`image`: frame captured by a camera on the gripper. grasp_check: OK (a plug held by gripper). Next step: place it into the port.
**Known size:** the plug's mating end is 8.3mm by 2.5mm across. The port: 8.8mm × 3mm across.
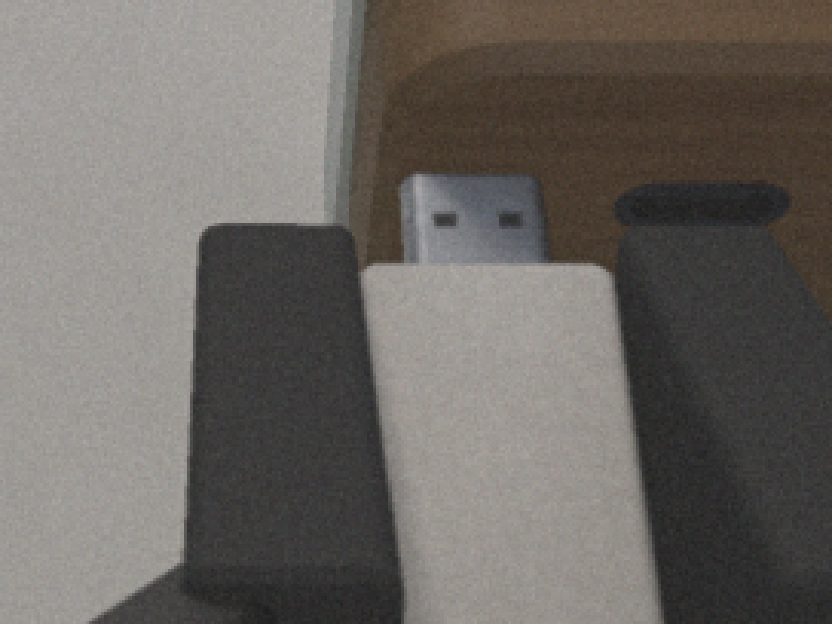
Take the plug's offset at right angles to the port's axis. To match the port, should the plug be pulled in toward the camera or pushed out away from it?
Pushed out
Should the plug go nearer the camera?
No
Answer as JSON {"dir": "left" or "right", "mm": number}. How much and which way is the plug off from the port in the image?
{"dir": "left", "mm": 13.3}
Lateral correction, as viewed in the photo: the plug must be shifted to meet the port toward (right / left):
Right
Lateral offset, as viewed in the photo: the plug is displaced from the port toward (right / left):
Left
